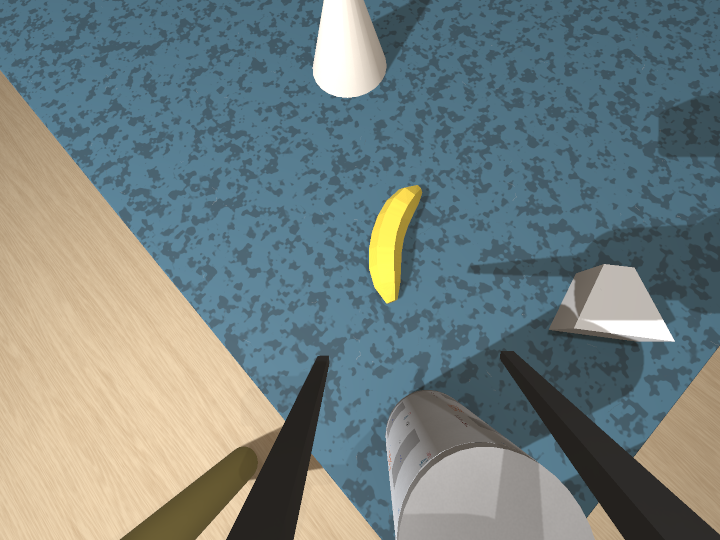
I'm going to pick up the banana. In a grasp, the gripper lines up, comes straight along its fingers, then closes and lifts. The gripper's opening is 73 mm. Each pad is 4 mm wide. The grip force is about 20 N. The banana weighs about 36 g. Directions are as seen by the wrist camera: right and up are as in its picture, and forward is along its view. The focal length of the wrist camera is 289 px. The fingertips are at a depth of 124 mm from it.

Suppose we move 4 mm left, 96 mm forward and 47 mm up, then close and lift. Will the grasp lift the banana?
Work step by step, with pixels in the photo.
Open fingertips: [337, 258] and [433, 254]
Their height above the table: 27 mm
Way in: clear.
Between the pads: nothing. They close 4 mm short of it.
Answer: No
